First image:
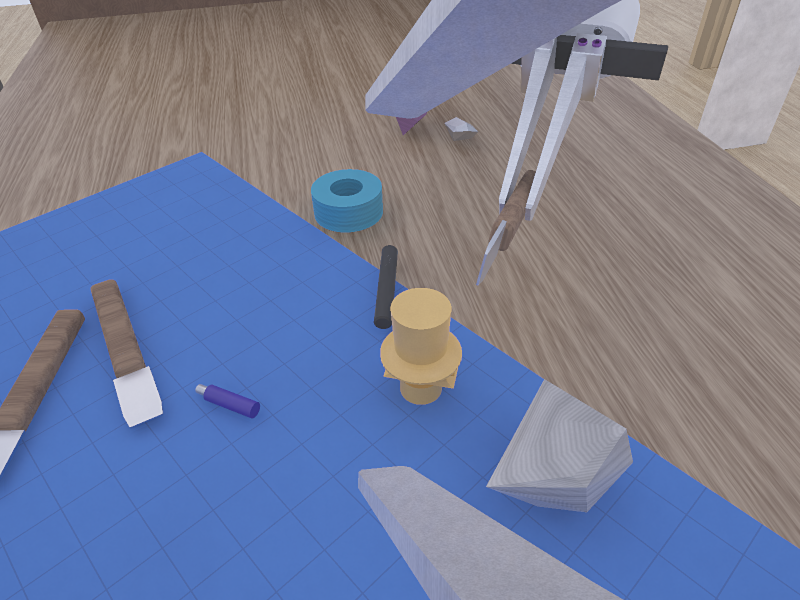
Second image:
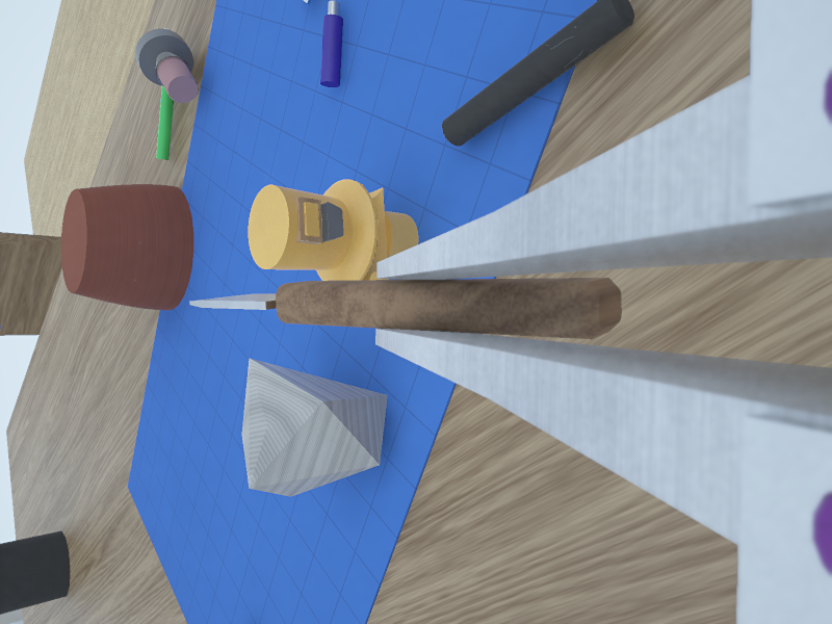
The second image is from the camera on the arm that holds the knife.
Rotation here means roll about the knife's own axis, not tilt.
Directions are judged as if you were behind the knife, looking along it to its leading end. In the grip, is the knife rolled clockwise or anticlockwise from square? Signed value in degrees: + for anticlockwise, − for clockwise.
7
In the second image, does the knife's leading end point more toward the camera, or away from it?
away
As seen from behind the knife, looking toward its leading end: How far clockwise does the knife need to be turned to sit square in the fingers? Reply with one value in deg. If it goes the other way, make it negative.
7
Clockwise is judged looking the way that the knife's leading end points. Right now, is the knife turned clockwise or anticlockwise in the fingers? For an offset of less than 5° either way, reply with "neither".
anticlockwise
